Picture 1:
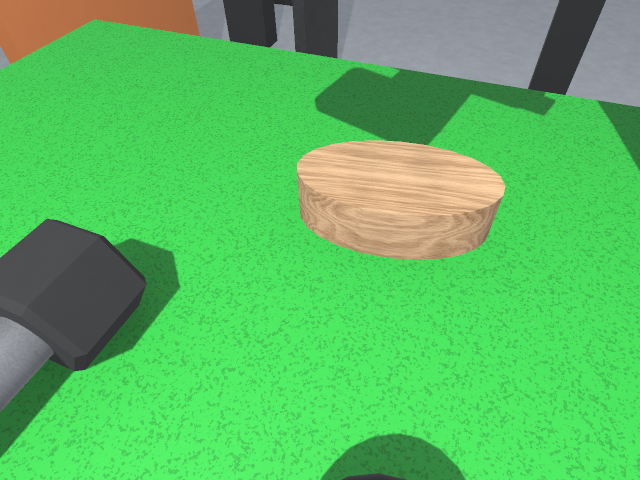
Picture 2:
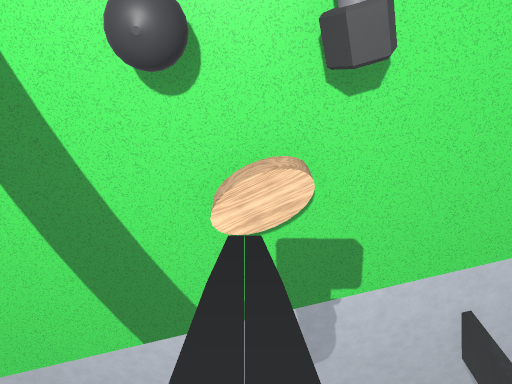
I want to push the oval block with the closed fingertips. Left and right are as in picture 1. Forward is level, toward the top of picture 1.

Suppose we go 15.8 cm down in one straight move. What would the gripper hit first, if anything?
Nothing
